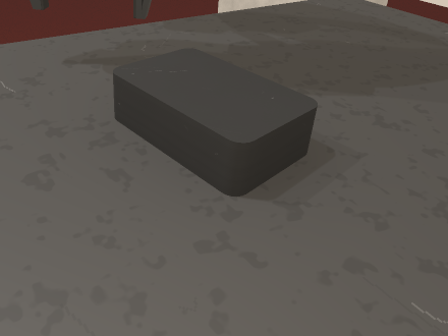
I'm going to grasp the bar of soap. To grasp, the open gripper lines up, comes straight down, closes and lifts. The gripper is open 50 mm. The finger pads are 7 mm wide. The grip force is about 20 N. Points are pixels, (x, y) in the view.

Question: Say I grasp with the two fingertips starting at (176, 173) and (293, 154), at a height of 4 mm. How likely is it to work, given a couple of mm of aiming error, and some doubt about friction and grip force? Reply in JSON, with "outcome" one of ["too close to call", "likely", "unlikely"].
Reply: {"outcome": "unlikely"}
